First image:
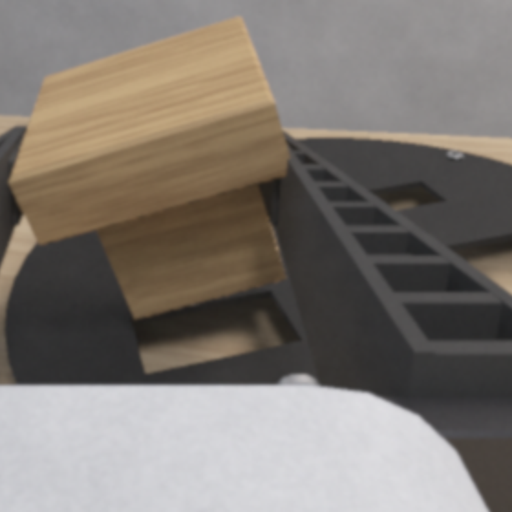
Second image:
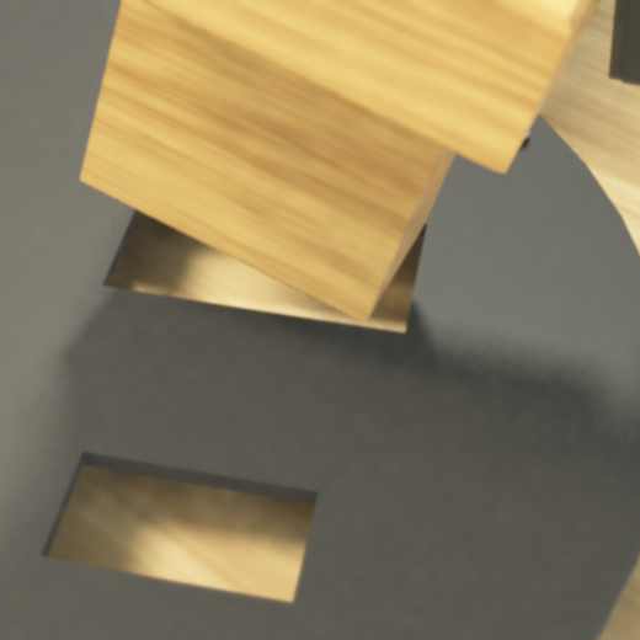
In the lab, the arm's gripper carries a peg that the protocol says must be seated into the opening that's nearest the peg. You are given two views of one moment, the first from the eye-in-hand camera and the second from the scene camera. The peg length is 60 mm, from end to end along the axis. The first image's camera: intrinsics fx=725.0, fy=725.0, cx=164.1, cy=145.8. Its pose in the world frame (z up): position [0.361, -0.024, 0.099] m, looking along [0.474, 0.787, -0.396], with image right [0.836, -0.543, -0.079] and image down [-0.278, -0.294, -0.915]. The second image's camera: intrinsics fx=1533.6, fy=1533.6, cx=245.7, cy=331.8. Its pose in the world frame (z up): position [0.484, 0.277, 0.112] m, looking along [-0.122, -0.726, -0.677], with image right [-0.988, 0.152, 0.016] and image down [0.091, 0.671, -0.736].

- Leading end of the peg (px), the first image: (207, 275)
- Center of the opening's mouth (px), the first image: (213, 328)
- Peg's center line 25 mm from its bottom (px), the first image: (181, 202)
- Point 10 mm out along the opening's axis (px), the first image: (211, 298)
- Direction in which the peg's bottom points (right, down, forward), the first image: [0.30, 0.84, 0.44]
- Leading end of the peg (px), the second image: (253, 211)
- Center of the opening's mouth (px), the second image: (268, 253)
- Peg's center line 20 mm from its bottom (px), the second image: (294, 92)
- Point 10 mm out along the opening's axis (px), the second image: (270, 197)
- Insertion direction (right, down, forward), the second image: [-0.02, 0.74, 0.68]
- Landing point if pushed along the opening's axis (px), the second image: (251, 283)
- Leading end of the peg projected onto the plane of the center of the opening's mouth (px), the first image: (210, 313)
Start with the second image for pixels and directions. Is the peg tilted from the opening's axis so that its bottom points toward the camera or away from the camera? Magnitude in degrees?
1° away
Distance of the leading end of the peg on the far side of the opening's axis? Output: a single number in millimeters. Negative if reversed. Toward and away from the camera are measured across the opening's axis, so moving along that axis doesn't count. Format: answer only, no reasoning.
-6.6
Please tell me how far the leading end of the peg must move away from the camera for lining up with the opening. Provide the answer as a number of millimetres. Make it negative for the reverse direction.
6.6
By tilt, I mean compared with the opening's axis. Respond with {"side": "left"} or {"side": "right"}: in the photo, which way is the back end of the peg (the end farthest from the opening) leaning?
{"side": "right"}
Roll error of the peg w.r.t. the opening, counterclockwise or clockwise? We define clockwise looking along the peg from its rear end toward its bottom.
Clockwise
